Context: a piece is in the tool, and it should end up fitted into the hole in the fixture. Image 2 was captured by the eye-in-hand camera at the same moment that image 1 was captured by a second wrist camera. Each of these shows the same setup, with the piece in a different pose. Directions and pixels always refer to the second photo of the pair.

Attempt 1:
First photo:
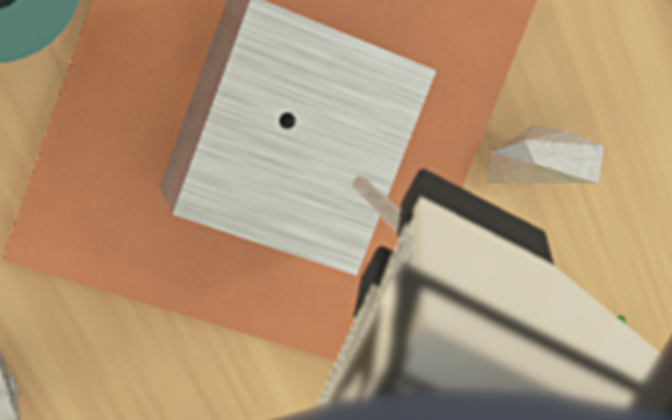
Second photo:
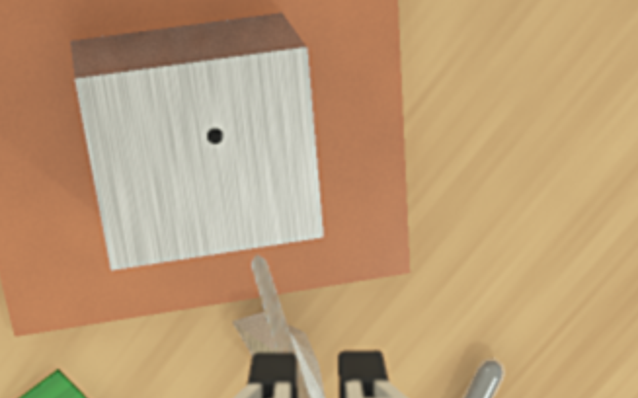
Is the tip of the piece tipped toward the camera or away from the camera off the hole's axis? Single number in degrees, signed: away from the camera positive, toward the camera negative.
1
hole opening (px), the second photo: (215, 136)
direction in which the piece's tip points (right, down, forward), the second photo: [-0.17, -0.53, 0.83]

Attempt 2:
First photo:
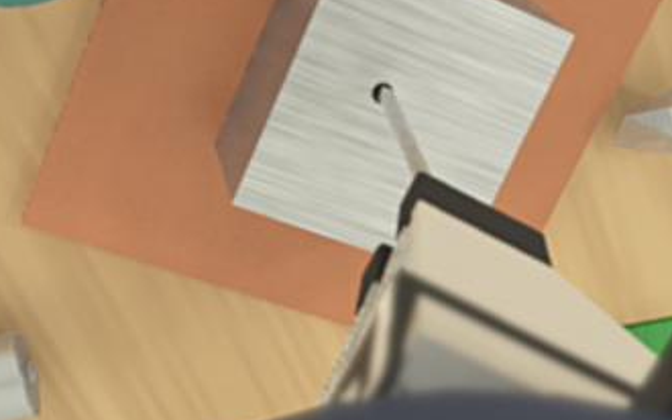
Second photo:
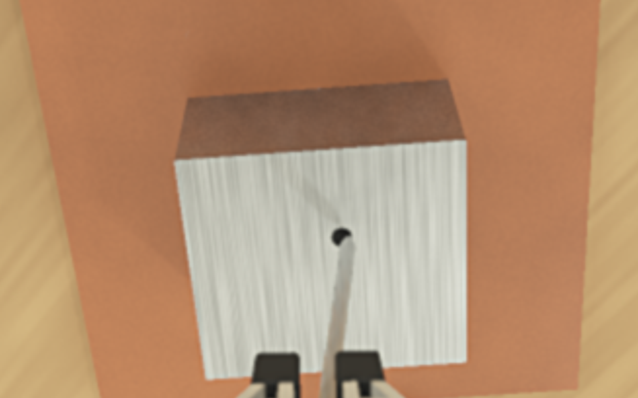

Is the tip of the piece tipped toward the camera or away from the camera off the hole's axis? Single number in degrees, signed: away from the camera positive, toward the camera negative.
1
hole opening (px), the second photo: (341, 237)
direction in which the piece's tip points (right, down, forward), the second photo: [0.07, -0.58, 0.81]
